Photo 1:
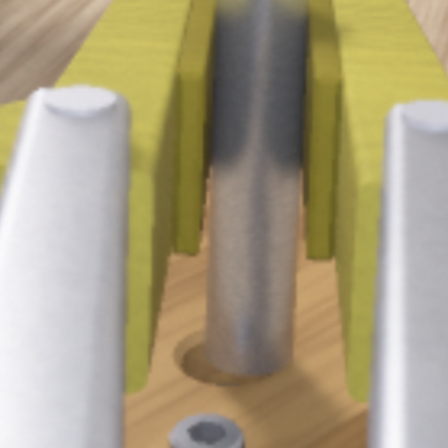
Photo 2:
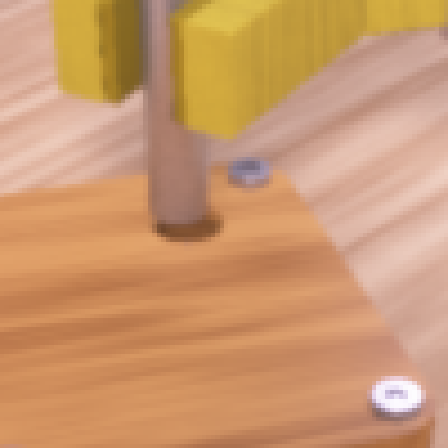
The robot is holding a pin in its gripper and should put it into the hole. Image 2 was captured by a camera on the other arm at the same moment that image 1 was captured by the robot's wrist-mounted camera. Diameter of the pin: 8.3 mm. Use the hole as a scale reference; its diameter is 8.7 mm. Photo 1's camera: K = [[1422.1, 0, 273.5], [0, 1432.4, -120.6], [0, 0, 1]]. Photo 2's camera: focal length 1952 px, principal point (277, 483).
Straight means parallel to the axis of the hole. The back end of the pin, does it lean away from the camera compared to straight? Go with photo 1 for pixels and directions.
Yes

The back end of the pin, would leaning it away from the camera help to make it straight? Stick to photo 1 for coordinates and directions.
No

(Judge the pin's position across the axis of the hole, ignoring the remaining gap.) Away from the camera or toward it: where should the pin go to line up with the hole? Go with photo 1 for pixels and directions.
Away from it

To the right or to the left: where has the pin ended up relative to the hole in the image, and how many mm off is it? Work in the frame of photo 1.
To the right, 2.0 mm
